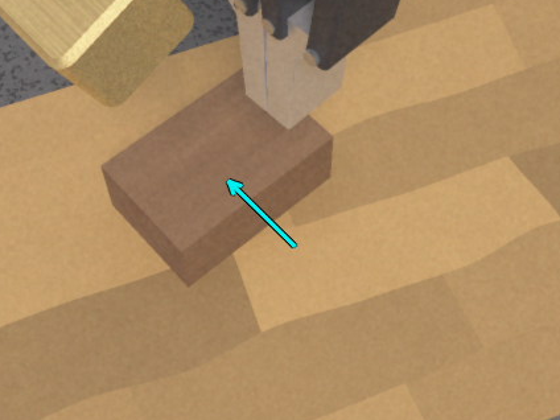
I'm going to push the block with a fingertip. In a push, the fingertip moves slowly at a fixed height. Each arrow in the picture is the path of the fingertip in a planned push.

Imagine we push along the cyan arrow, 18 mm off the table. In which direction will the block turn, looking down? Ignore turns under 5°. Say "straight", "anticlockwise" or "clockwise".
straight
